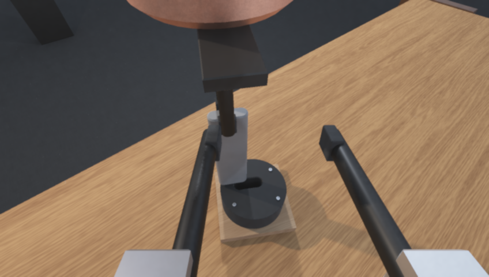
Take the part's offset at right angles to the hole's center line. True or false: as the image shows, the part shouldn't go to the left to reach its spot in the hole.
True
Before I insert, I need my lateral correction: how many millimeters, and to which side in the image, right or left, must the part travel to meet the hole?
18.4 mm, right
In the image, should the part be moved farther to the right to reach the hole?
Yes
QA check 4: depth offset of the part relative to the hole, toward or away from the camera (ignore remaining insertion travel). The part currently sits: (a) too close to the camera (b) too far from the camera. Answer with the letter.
b
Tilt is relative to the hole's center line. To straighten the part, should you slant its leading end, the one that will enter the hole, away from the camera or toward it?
toward
